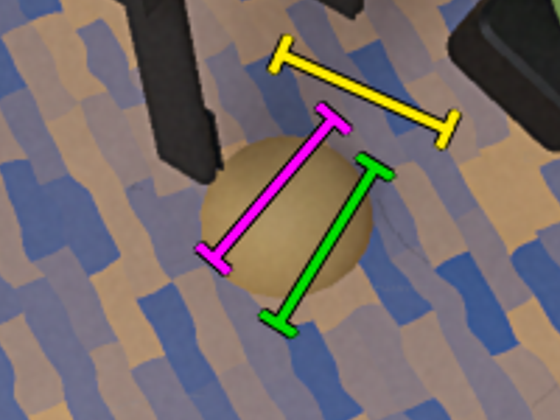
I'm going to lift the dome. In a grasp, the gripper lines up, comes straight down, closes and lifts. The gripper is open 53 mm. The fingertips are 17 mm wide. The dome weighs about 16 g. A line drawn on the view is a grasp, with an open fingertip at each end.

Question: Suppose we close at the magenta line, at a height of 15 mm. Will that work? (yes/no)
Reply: no
